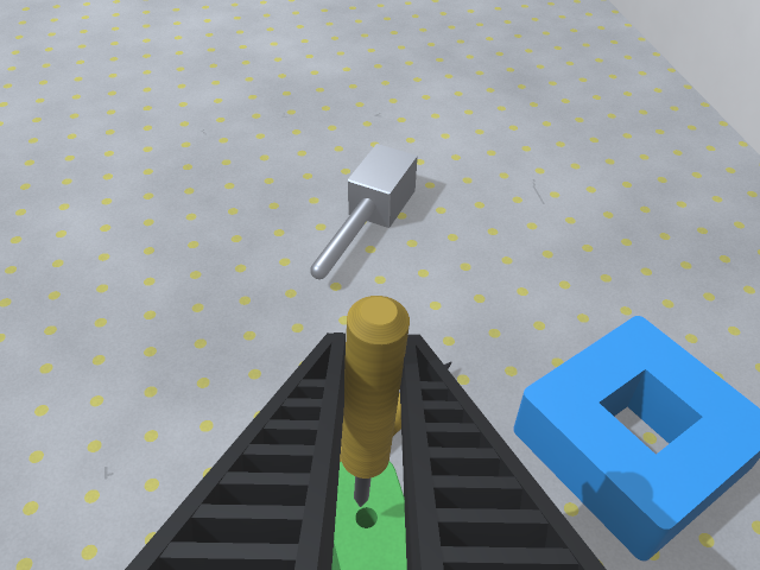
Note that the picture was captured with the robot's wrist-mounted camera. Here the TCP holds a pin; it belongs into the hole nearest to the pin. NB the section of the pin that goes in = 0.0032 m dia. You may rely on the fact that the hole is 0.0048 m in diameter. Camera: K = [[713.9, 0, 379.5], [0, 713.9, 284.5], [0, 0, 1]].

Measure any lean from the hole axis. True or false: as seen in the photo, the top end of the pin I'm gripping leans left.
False
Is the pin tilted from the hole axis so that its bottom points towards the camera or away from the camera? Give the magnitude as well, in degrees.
Away, 2°
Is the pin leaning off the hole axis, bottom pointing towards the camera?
No
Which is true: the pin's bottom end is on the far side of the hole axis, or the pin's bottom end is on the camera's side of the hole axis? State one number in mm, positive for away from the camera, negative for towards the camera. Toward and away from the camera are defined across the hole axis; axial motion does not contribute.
-0.3
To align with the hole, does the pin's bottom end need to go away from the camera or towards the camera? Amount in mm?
Away, 0.3 mm
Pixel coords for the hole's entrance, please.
(366, 517)
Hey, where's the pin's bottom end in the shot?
(360, 506)
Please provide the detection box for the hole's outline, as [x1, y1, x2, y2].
[355, 507, 377, 528]
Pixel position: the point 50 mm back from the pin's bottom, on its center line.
(373, 369)
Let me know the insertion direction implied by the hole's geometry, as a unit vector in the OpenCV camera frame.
[-0.02, 0.69, 0.73]
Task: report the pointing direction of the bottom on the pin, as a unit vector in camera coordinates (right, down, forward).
[-0.06, 0.67, 0.74]
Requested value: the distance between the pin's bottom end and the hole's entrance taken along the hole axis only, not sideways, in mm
6.1 mm
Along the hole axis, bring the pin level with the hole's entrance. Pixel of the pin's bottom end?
(360, 519)
